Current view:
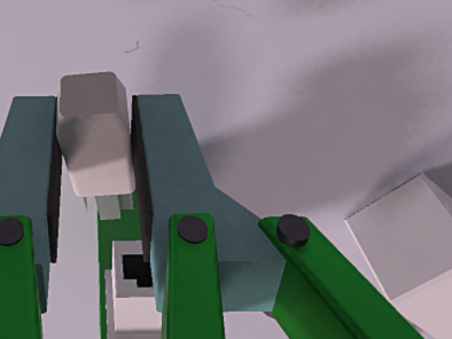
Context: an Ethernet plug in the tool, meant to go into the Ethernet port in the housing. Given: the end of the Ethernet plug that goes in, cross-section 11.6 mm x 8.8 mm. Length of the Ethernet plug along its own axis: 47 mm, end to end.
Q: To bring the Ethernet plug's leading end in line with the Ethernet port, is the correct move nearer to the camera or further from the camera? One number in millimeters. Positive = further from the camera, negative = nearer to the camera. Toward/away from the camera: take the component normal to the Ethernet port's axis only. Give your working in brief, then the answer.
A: Tip at (109, 197), Ethernet port at (145, 266)
Gap along the axis ≈ 20.9 mm
Pushed straight in, it lands at (109, 251)
Its miss has a component of 12.4 px further from the camera
Scale that way ≈ 3.37 px/mm
Offset = 12.4 / 3.37 = 3.7 mm
Answer: -3.7
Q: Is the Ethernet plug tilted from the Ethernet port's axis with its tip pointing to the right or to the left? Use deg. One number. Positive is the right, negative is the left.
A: 4
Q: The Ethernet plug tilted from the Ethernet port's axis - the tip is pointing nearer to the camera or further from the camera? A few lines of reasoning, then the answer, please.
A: If it were straight, the Ethernet plug would be seen about 41° from end-on
It's seen about 23° from end-on
Its rear end leans 41 - 23 = 18° nearer to the camera, so its tip points further from the camera
Answer: Further
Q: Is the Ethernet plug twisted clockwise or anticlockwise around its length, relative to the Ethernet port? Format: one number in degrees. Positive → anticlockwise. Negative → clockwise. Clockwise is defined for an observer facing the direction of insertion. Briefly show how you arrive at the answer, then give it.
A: Across its tip, its midline runs from (86, 199) to (132, 196)
Matched to the Ethernet port, that would run from (86, 199) to (132, 196)
So it's rolled about 0°
Answer: 0
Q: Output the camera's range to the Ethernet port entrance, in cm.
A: 15.0 cm
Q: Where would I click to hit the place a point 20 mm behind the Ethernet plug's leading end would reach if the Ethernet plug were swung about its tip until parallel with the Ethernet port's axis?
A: (109, 138)
